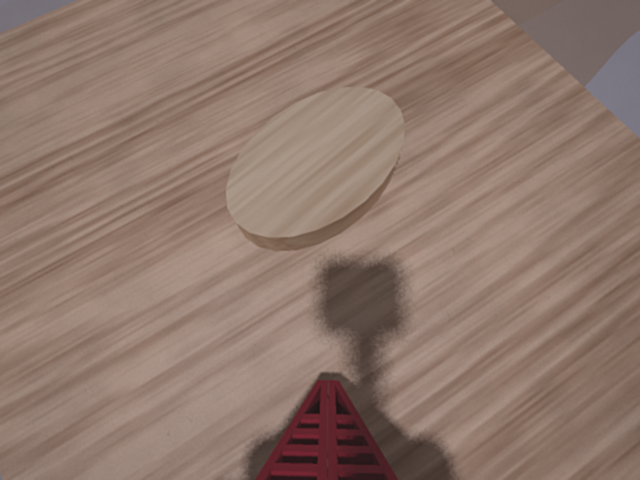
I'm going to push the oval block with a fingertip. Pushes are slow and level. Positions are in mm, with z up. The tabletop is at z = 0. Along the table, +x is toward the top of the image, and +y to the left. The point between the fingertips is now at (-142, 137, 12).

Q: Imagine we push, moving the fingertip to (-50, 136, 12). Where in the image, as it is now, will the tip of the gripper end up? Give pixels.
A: (327, 195)

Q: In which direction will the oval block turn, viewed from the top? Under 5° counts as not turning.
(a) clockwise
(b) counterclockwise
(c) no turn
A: c
